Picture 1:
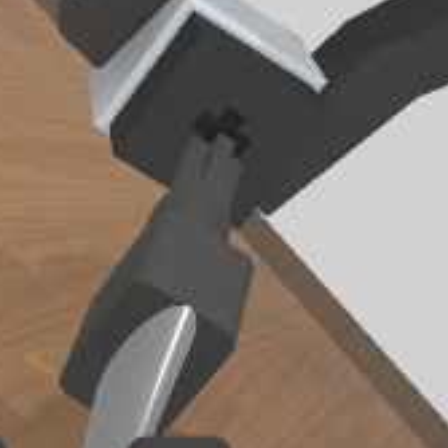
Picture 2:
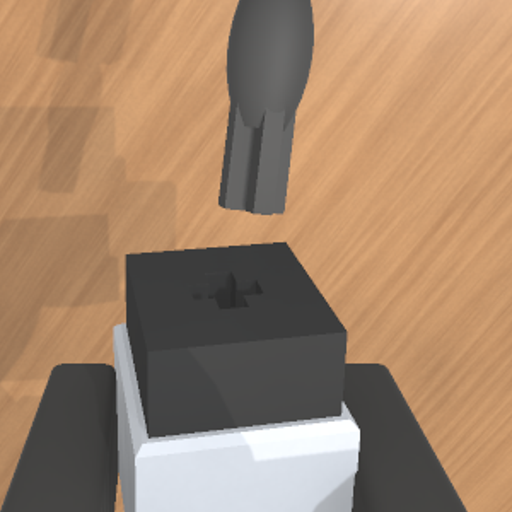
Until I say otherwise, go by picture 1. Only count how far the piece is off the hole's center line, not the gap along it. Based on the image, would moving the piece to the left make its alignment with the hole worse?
Yes
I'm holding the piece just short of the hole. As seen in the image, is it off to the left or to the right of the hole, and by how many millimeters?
To the left, 2 mm
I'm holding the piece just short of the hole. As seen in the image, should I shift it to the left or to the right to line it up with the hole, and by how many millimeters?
To the right, 2 mm
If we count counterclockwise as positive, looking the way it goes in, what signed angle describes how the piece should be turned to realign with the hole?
-5°
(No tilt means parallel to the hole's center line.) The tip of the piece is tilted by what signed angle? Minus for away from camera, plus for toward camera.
+2°
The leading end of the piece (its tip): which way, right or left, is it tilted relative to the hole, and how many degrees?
Right, 19°
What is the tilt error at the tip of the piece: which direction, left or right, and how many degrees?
Right, 19°
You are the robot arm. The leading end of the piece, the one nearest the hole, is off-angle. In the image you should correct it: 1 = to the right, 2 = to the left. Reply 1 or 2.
2
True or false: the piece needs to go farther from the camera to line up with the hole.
True
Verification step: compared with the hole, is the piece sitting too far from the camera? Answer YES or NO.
NO
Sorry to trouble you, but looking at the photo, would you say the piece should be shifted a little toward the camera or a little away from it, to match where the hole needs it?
away
